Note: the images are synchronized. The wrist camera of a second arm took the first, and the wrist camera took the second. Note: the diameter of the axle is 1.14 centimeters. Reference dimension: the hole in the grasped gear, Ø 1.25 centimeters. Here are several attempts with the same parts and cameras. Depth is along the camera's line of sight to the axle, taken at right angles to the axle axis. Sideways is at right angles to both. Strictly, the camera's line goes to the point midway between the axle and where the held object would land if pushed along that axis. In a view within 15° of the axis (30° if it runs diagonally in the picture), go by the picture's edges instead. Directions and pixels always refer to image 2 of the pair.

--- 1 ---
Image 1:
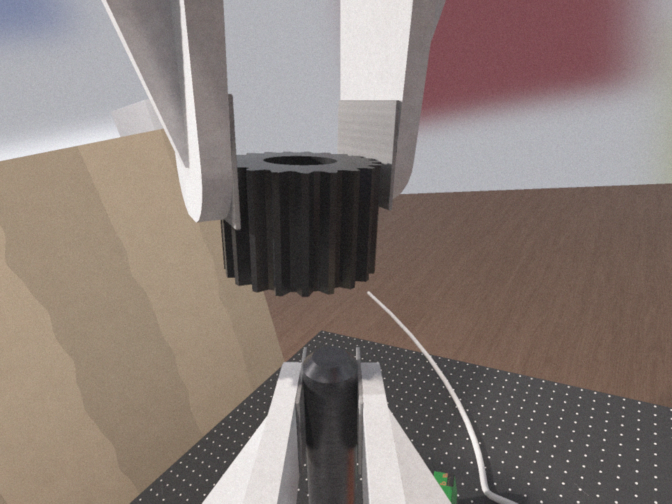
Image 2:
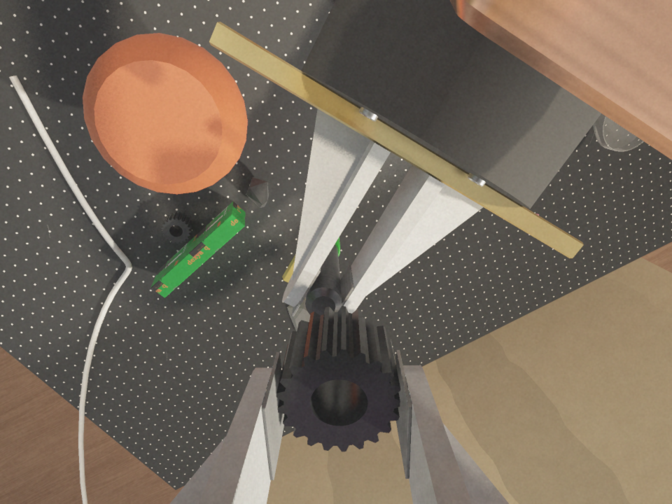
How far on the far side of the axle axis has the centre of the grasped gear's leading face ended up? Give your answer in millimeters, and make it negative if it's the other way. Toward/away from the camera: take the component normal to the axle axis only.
2.7
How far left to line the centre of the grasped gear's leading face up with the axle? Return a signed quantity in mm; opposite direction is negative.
4.4
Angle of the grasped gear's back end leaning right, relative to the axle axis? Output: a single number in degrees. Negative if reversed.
-2
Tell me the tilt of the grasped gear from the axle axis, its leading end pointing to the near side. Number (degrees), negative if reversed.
0
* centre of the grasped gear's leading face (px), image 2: (339, 352)
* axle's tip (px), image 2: (323, 306)
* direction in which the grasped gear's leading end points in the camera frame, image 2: [0.02, -0.35, 0.94]

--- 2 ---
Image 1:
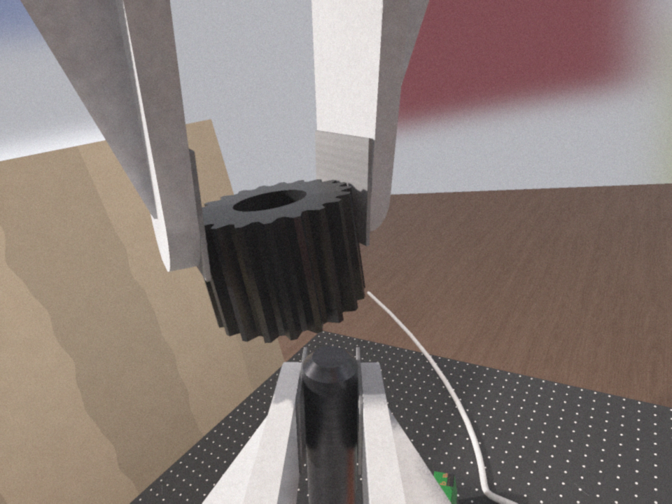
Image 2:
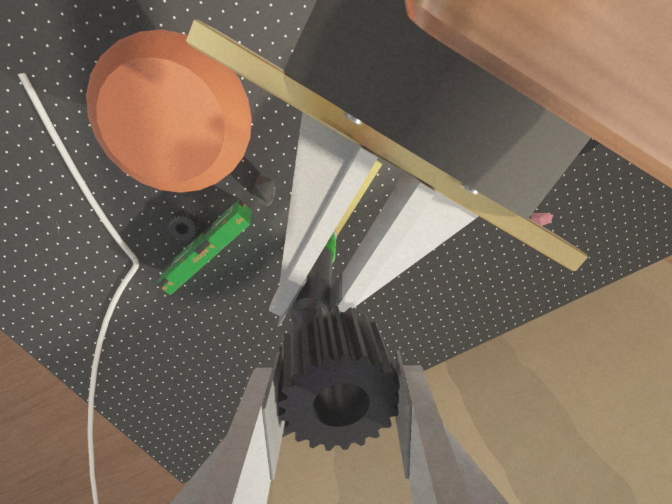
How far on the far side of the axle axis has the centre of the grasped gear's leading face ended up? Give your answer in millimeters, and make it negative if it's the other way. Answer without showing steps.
0.5
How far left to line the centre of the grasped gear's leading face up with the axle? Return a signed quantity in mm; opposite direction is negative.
7.3
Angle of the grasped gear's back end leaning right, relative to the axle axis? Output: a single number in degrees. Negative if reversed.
8
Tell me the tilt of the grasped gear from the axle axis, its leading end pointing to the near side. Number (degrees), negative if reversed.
2
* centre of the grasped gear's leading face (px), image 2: (332, 351)
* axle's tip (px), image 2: (308, 318)
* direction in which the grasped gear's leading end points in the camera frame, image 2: [-0.11, -0.40, 0.91]

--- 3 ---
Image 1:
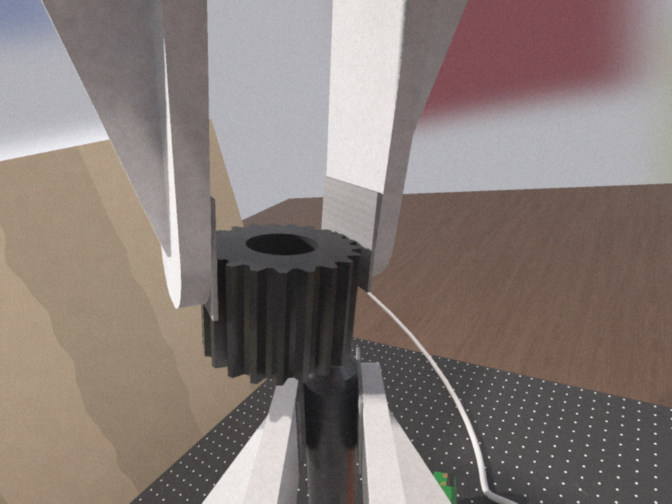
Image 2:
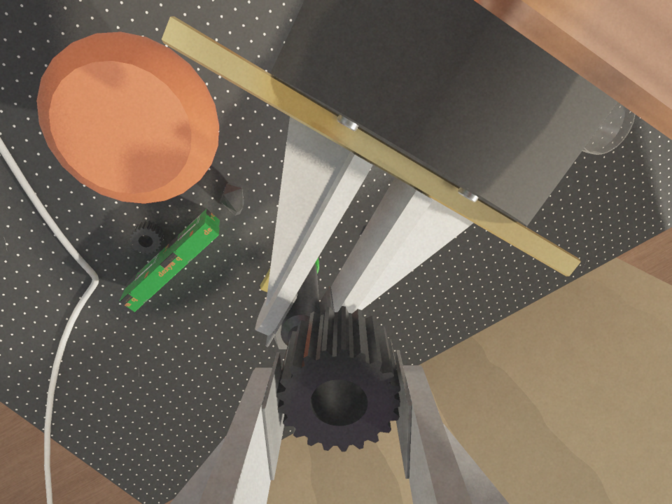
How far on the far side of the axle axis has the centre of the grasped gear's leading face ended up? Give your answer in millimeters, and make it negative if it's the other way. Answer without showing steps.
1.4
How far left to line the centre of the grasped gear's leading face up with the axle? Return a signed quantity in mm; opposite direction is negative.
10.0
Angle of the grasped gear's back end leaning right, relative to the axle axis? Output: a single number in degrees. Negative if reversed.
-5
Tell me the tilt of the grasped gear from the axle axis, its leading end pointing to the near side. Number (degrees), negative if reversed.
0
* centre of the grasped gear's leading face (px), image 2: (339, 352)
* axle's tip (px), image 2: (301, 336)
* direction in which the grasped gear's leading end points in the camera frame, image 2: [0.02, -0.35, 0.94]

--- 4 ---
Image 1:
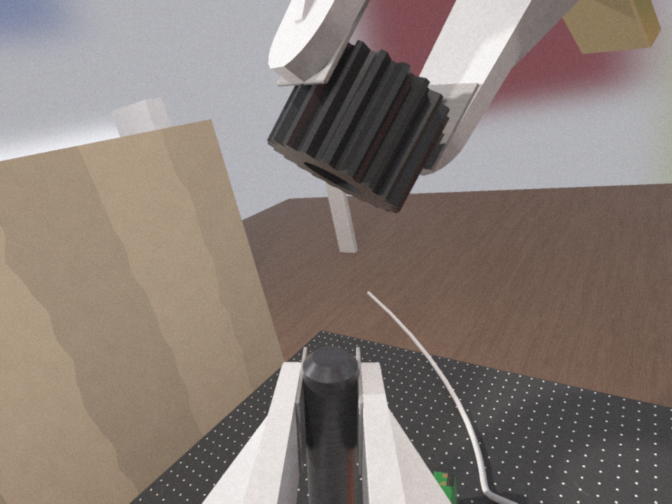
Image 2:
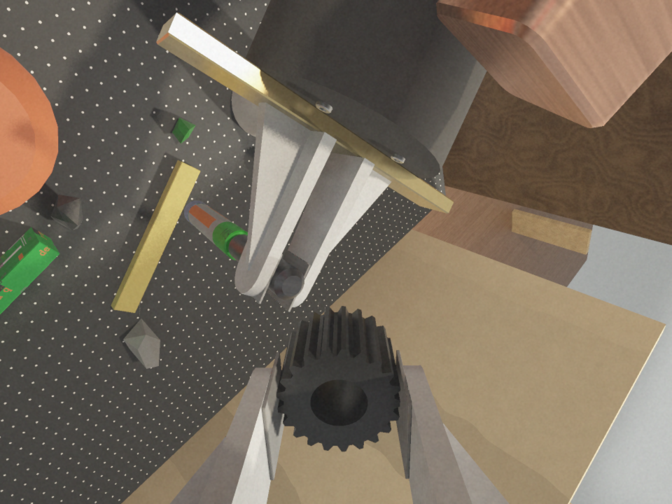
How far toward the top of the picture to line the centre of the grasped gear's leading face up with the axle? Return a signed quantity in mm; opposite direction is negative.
6.1
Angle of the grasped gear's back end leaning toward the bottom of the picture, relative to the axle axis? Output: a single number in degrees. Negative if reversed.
25
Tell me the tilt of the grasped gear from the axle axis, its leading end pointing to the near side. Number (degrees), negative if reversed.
-23
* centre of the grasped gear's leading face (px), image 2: (339, 352)
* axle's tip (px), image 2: (292, 286)
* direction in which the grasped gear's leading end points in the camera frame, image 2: [0.02, -0.35, 0.94]
